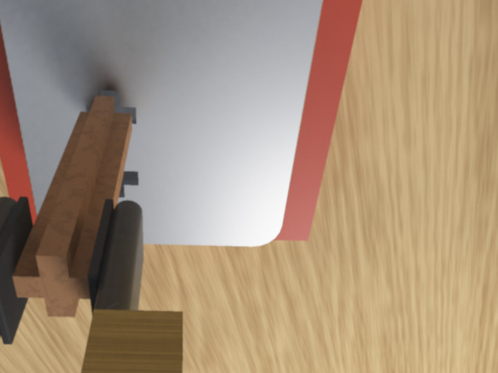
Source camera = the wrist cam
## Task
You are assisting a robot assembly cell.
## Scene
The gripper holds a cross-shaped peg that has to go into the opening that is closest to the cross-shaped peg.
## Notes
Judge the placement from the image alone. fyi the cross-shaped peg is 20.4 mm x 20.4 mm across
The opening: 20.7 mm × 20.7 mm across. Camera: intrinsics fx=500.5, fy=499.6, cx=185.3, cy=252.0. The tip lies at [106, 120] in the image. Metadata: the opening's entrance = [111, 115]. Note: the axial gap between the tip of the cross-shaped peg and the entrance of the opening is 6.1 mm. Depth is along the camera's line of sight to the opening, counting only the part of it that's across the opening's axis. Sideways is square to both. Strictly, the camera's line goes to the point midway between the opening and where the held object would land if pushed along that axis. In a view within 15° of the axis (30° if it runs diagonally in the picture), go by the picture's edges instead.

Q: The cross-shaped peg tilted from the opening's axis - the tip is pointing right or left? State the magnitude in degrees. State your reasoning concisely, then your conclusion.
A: Tip at [106, 120]
50 mm back along its center line: [87, 184]
If it were straight, that would be at [87, 184]
The difference has a component of 0.0 px right
At about 3.13 px/mm, that's 0.0 / 3.13 = 0.0 mm
Its back end leans asin(0.0 / 50) = 0° that way
=> 0°
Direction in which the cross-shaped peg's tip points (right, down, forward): [0.00, -0.62, 0.78]
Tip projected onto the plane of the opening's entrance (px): [108, 114]
